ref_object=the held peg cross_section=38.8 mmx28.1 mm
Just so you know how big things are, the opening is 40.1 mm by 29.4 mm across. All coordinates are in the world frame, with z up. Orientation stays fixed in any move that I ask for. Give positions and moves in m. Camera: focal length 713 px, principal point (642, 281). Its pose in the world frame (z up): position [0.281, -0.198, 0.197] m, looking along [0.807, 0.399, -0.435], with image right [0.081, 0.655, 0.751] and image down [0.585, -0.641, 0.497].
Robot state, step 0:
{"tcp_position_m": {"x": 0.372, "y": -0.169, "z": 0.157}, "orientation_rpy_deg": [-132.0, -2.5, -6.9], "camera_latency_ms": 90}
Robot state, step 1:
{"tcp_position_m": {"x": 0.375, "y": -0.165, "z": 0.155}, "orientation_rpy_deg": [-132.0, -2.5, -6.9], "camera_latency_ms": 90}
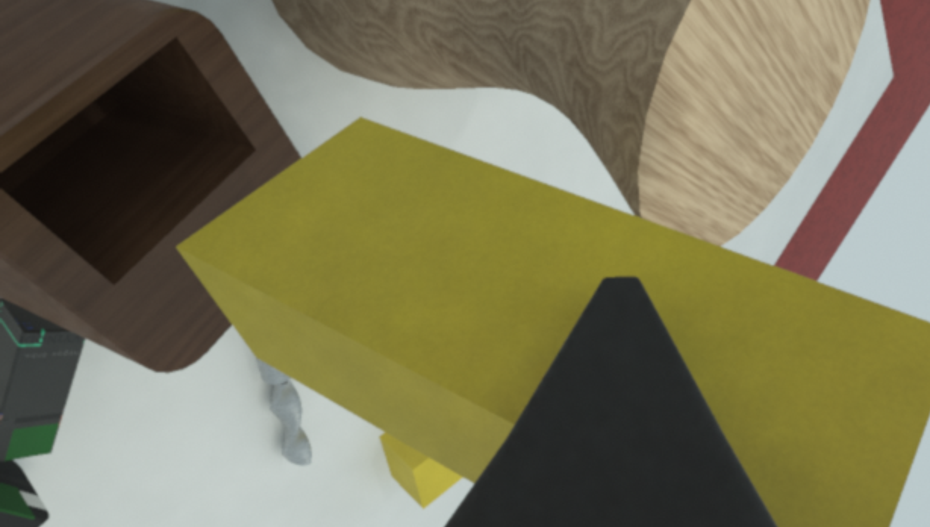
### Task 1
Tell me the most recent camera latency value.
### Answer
90 ms
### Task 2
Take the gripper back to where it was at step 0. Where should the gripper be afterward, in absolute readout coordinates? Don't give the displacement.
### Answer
{"x": 0.372, "y": -0.169, "z": 0.157}
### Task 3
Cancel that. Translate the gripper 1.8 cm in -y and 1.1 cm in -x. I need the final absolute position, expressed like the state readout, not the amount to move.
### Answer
{"x": 0.364, "y": -0.183, "z": 0.155}
